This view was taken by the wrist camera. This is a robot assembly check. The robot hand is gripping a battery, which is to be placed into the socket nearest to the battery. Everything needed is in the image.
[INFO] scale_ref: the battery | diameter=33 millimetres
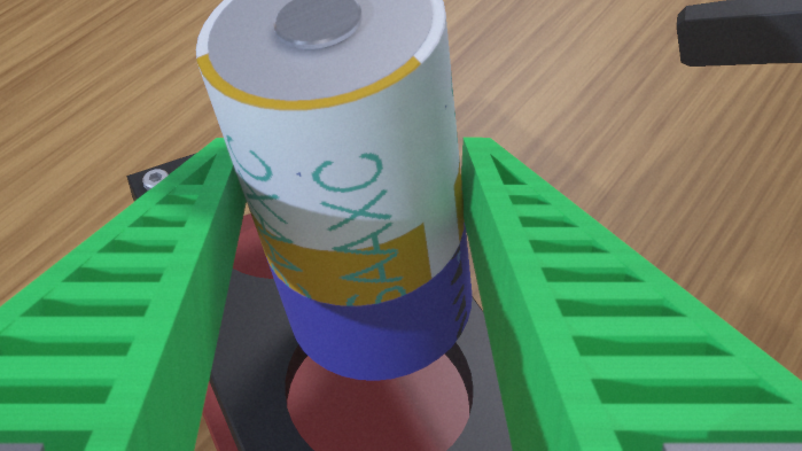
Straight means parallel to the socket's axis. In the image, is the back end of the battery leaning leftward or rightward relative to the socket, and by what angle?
Leftward, 9°

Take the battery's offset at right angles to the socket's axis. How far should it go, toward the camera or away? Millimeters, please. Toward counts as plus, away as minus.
+9 mm

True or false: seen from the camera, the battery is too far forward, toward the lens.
False

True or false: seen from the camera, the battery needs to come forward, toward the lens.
True
